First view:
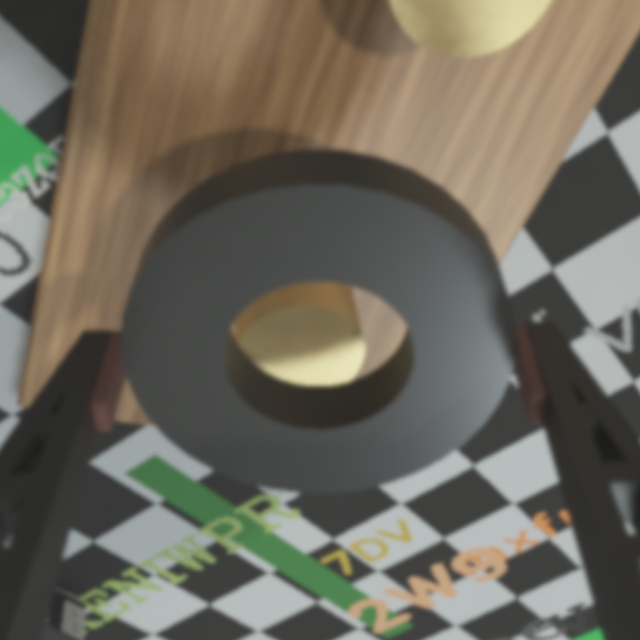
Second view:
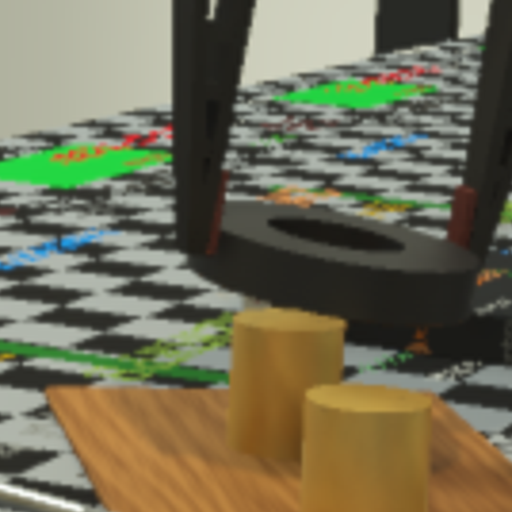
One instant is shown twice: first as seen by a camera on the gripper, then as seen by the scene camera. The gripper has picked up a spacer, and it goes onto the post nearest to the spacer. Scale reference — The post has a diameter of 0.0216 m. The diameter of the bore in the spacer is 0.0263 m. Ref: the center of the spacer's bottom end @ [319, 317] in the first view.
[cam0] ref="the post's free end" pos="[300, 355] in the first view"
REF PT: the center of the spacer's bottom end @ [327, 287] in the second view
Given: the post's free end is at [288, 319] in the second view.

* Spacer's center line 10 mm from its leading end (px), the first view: [319, 360]
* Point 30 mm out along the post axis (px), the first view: [319, 499]
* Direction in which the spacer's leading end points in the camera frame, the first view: [-0.02, -0.61, 0.79]
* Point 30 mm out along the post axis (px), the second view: [296, 163]
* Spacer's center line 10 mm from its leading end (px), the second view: [336, 235]
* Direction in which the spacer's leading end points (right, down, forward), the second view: [-0.17, 0.98, 0.06]
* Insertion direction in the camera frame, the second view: [-0.05, 1.00, 0.04]
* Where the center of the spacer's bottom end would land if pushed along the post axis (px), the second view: [324, 337]
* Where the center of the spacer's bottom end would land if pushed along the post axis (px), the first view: [312, 278]
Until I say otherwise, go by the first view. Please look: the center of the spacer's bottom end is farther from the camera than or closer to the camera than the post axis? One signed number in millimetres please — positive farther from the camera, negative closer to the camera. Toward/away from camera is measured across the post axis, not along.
-15.9
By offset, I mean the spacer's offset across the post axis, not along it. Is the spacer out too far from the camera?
No
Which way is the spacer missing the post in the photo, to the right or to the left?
It's missing it to the right.
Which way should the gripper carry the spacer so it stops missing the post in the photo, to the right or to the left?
It should carry it to the left.
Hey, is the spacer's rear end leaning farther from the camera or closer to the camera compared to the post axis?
Closer
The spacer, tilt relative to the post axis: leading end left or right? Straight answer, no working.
Right
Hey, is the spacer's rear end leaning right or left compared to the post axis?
Left
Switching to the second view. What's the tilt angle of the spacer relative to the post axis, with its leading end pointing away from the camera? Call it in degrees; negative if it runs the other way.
0
